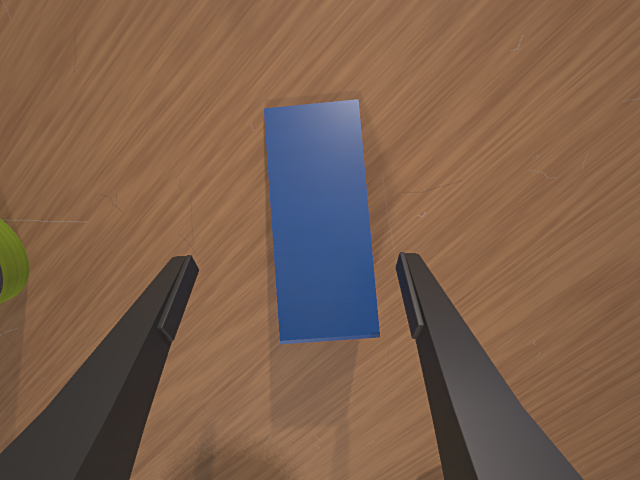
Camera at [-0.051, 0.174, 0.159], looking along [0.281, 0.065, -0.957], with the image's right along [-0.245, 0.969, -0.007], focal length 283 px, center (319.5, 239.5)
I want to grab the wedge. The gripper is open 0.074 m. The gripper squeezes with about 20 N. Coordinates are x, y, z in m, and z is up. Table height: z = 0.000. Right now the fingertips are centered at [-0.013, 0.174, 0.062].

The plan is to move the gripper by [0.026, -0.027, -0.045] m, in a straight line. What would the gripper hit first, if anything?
The wedge
